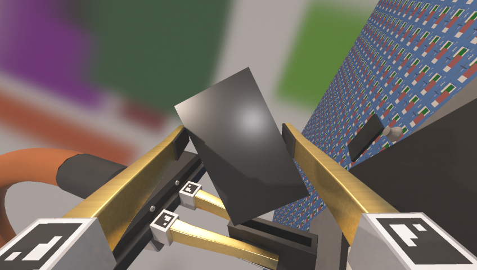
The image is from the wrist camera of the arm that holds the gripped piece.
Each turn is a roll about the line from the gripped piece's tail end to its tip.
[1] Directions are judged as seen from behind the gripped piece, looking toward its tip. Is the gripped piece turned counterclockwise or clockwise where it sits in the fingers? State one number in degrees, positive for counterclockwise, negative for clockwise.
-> -6

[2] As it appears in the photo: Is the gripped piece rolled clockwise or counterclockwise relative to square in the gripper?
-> clockwise

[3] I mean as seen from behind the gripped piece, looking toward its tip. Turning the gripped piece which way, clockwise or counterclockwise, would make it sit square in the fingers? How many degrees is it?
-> 6 deg counterclockwise
